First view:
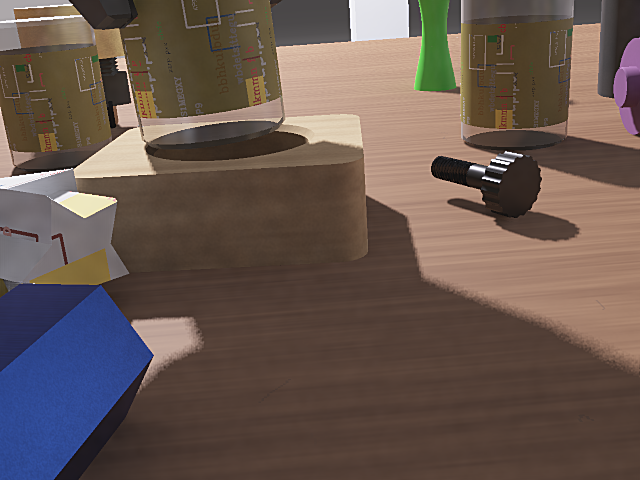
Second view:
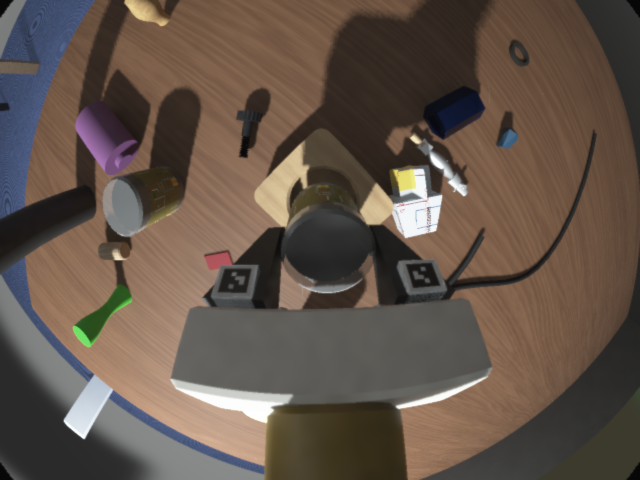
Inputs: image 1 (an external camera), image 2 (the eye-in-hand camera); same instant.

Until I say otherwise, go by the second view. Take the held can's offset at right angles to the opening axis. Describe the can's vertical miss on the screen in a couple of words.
Too far down
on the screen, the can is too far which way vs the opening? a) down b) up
a
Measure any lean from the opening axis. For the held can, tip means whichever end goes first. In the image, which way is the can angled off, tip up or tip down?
Tip up
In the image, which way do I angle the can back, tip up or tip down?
Tip down
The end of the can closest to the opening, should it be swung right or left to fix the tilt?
It should be swung right.
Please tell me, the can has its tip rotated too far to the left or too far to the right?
Too far to the left.
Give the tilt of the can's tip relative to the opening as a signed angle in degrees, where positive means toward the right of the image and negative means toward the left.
-2°
